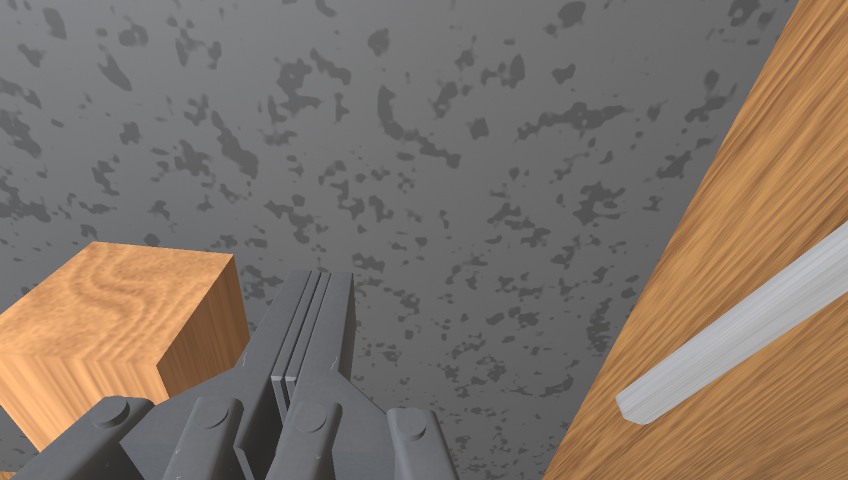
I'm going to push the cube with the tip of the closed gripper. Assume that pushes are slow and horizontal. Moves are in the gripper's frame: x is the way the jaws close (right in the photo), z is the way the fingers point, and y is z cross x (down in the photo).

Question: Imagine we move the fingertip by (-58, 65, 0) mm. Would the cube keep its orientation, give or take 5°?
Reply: No.
